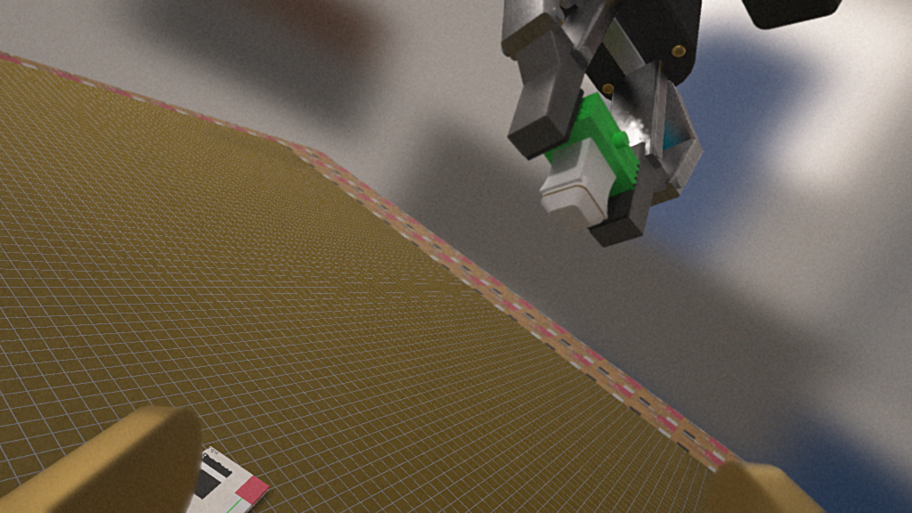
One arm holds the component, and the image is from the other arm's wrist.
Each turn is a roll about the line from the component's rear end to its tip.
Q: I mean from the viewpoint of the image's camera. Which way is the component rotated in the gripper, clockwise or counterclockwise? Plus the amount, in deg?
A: Clockwise, 5 degrees
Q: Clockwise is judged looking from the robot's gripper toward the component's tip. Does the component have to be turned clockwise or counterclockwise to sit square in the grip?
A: Clockwise
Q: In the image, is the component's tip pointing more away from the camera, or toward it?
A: Toward
